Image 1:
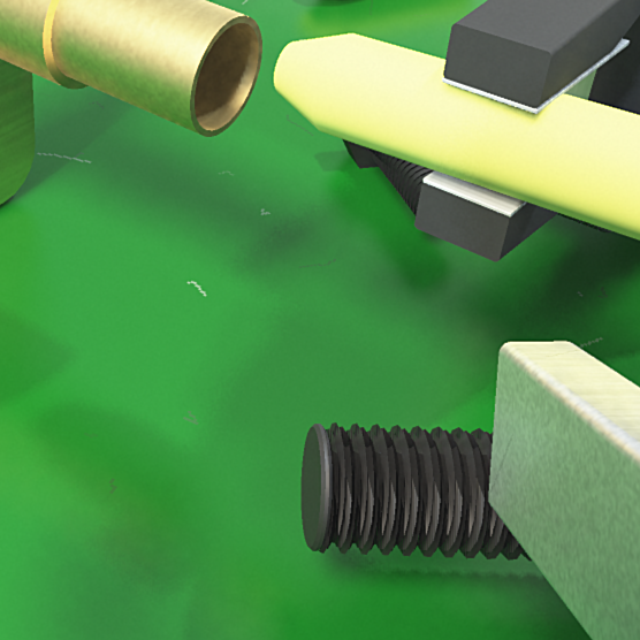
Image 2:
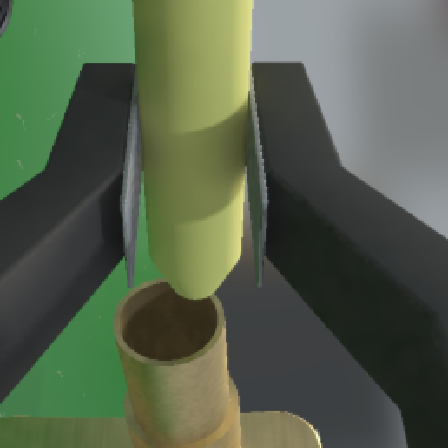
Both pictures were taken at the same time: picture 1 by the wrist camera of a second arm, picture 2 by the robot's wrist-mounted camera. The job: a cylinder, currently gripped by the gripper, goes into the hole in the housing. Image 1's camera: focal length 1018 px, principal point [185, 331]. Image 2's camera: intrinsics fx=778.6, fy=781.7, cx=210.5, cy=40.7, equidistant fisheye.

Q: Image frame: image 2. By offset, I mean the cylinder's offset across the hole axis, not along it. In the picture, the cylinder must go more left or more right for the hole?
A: More left
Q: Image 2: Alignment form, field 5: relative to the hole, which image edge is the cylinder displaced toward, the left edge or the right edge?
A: Right edge
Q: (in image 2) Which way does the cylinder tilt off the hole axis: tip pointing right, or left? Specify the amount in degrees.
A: left, 3°
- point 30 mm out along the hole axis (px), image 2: [152, 209]
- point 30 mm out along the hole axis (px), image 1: [380, 139]
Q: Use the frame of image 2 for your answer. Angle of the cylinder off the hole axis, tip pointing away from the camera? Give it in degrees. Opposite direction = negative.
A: 1
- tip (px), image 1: [287, 67]
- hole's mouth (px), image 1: [227, 77]
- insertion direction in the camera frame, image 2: [0.05, 0.84, 0.54]
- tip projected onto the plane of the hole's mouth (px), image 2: [199, 318]
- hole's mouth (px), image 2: [168, 319]
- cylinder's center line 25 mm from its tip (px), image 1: [428, 111]
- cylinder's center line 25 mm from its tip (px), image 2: [194, 181]
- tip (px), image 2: [195, 280]
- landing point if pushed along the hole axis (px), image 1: [230, 45]
